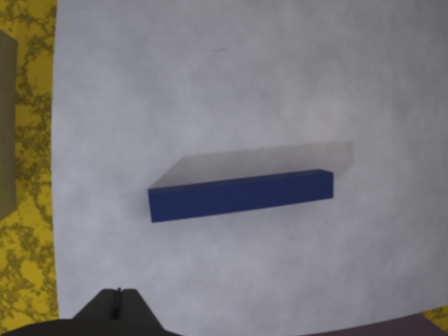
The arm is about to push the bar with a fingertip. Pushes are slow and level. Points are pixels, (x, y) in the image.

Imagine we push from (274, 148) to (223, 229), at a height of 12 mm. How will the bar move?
It slides, and turns clockwise by about 5° (seen from above).
